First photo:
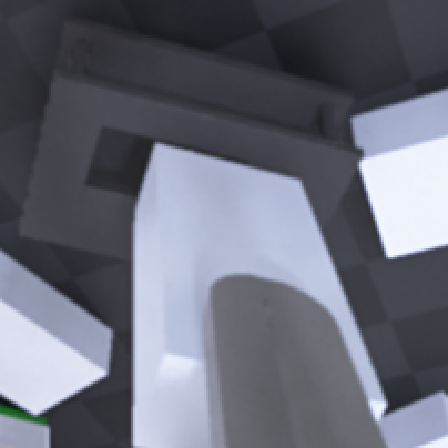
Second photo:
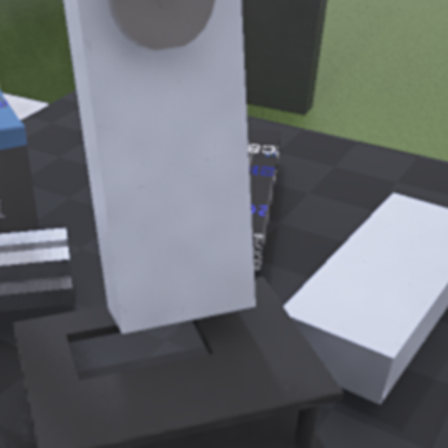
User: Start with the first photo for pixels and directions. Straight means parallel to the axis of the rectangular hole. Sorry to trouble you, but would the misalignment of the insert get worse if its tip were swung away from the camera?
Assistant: Yes
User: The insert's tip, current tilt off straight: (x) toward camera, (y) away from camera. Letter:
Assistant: y
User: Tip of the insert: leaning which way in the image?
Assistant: Left
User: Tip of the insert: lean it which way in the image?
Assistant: Right
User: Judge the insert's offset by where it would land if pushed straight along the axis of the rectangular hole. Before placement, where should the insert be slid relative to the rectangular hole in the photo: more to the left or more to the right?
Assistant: It should be slid more to the left.
